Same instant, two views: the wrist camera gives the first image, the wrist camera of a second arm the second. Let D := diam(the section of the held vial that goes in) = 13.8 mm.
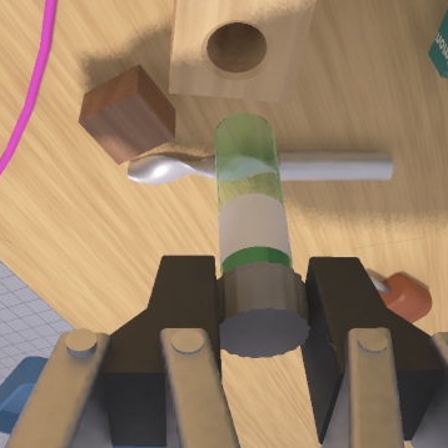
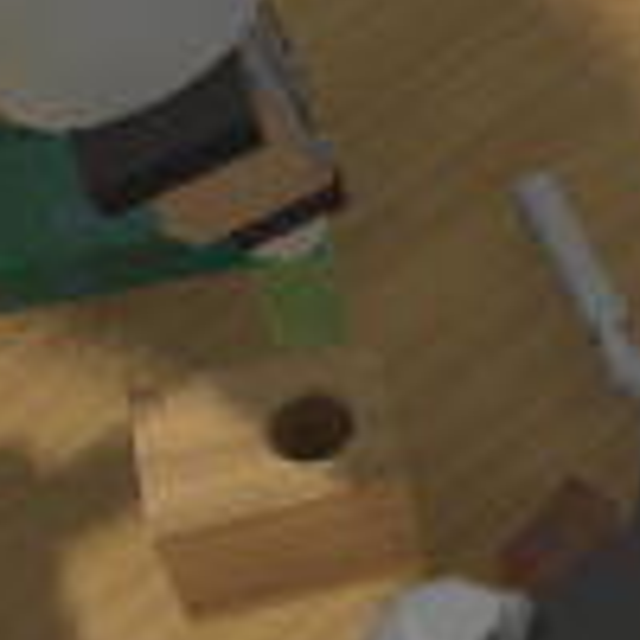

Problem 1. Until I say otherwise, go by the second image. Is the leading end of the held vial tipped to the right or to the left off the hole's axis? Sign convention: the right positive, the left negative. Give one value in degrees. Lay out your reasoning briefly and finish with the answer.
Leading end at (310, 325)
20 mm back along its center line: (291, 254)
If it were straight, that would be at (291, 254)
The difference has a component of 0.0 px to the right
At about 5.92 px/mm, that's 0.0 / 5.92 = 0.0 mm
Its back end leans asin(0.0 / 20) = 0° that way
Answer: 0
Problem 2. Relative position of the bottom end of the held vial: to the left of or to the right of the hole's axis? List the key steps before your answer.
Leading end at (310, 325), hole at (308, 423)
Gap along the axis ≈ 29.2 mm
Pushed straight in, it lands at (333, 416)
Its miss has a component of 25.9 px to the right
Scale that way ≈ 5.21 px/mm
Offset = 25.9 / 5.21 = 5.0 mm
Answer: Right
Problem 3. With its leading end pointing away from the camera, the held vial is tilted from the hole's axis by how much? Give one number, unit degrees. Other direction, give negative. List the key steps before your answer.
If it were straight, the held vial would be seen about 38° from end-on
It's seen about 38° from end-on
Its back end leans 38 - 38 = 0°
Answer: 0
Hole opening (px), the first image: (237, 51)
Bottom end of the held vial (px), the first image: (243, 133)
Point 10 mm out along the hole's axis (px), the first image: (240, 71)
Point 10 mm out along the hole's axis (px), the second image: (300, 393)
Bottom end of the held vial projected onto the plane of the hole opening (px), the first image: (235, 66)
